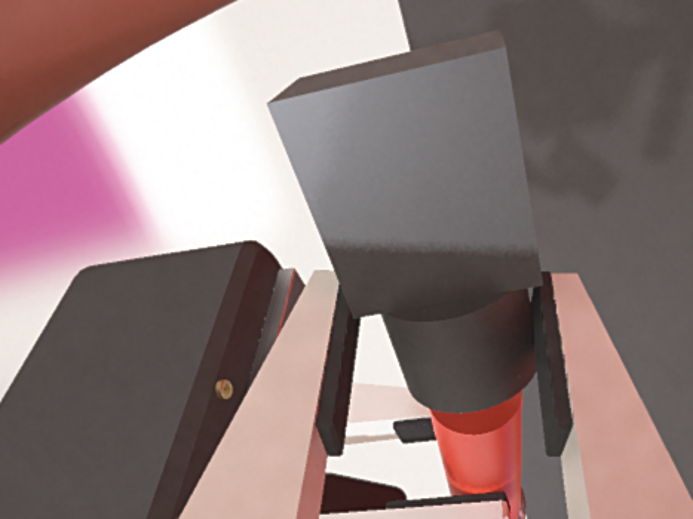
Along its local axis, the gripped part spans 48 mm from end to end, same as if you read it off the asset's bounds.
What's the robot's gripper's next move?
Tilt the gripped part's rear end 6.8° to the right and 16.7° nearer to the camera, pivoting on its leading end. Move the gripped part 3.5 mm further from the camera. Then guide it straight on.
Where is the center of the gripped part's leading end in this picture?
[472, 366]
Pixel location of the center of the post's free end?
[474, 391]
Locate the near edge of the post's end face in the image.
[479, 434]
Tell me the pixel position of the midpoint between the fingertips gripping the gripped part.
[446, 287]
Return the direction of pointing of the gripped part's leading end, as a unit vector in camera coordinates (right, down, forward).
[0.21, 0.80, 0.57]
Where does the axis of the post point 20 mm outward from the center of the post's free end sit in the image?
[466, 327]
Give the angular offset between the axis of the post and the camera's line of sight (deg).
32.2°
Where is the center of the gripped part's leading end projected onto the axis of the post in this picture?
[469, 350]
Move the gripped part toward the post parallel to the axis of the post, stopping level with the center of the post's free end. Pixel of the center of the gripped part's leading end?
[477, 407]
